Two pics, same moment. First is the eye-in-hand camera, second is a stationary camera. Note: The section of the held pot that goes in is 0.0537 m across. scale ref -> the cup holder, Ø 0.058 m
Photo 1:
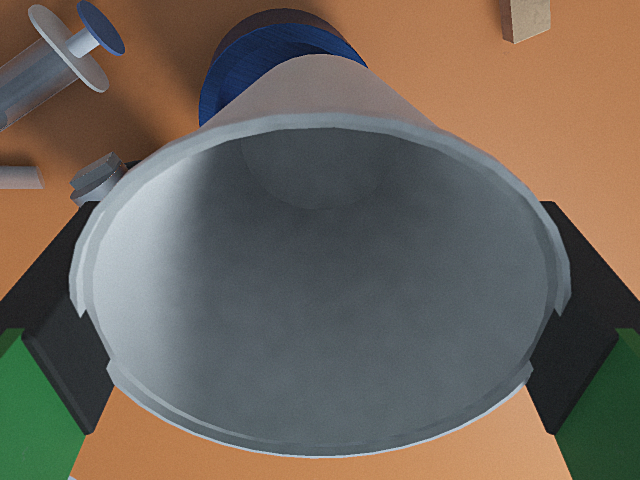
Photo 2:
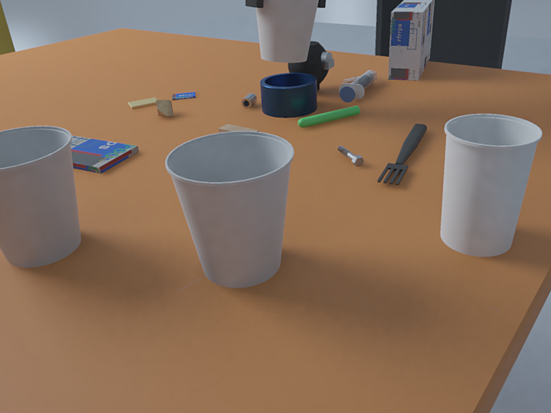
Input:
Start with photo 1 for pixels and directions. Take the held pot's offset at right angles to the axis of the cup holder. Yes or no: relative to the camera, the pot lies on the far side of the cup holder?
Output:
No
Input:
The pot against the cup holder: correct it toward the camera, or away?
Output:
away
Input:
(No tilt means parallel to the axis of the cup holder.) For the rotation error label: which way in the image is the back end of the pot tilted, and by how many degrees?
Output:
Left, 7°
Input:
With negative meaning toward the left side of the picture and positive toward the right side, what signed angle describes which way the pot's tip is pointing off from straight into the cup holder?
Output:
+7°
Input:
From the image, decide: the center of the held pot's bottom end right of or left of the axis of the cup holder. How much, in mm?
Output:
right, 8.1 mm
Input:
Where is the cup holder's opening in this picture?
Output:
(291, 124)
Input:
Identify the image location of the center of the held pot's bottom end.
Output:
(320, 141)
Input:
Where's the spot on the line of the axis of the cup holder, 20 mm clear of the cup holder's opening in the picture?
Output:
(296, 145)
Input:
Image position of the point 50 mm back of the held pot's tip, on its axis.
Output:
(320, 230)
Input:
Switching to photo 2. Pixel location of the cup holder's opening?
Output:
(288, 80)
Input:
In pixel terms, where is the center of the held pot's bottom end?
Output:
(283, 58)
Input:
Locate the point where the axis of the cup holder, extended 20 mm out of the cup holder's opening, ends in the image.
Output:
(287, 63)
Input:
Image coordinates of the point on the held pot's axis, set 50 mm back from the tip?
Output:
(286, 13)
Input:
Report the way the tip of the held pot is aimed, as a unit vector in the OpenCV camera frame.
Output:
[-0.04, 0.91, 0.41]
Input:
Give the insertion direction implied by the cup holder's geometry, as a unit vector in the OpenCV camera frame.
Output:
[0.06, 0.87, 0.48]
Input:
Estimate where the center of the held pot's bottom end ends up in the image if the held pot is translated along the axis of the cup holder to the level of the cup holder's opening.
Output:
(285, 81)
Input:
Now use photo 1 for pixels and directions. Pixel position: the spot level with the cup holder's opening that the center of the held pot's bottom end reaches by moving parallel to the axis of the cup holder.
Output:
(310, 112)
